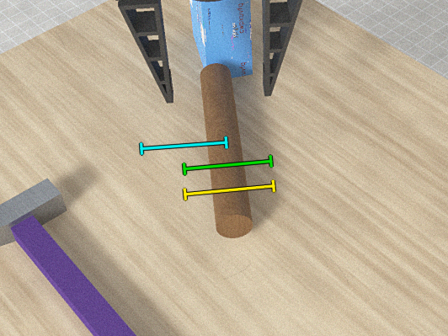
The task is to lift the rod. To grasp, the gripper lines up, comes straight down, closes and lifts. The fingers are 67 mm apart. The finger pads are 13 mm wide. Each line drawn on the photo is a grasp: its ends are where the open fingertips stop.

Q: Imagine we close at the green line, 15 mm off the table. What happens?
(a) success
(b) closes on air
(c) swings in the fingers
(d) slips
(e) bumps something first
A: a
